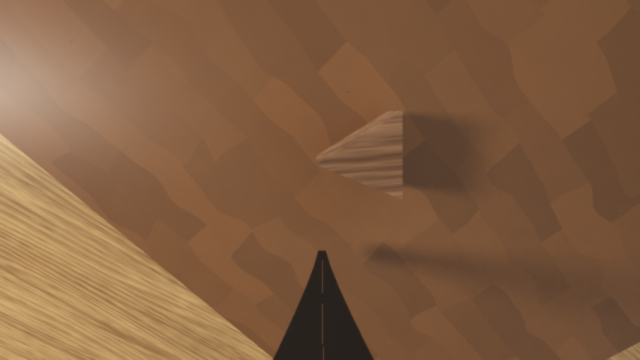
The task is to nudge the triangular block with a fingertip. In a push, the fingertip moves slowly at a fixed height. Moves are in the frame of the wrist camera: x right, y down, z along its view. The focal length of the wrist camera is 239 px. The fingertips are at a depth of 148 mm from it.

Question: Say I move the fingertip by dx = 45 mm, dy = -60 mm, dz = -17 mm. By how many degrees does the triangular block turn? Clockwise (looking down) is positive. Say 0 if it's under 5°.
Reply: -52
